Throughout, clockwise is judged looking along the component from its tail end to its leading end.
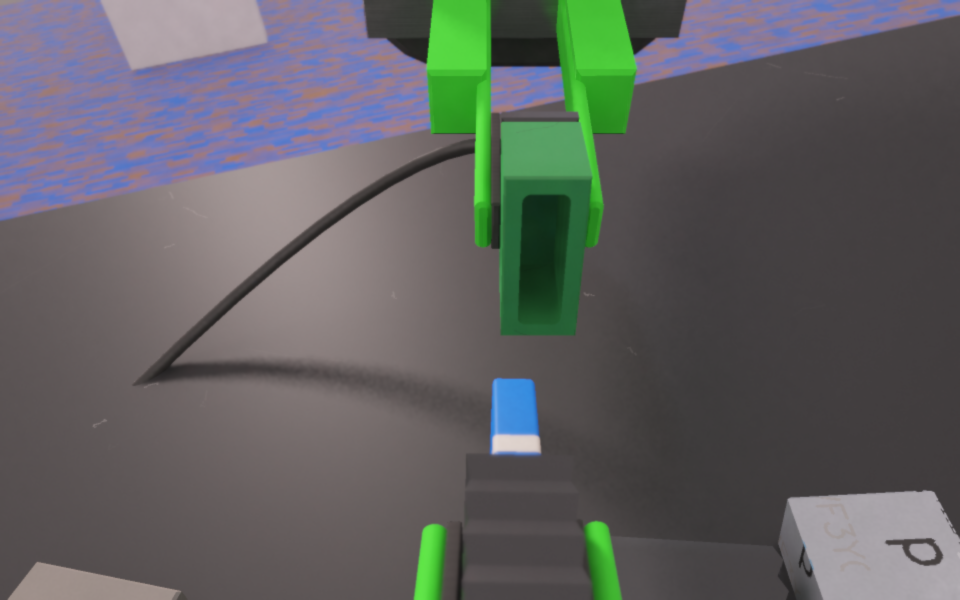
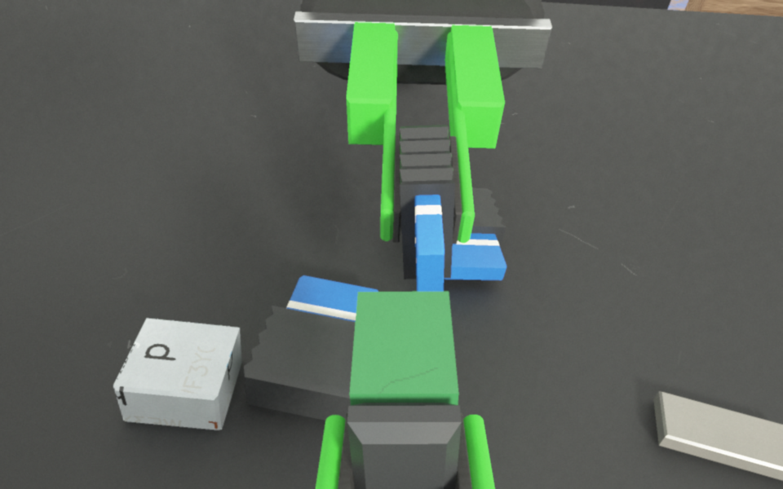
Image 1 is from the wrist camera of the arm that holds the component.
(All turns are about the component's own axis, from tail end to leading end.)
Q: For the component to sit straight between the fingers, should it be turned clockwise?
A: no

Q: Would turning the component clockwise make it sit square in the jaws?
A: no
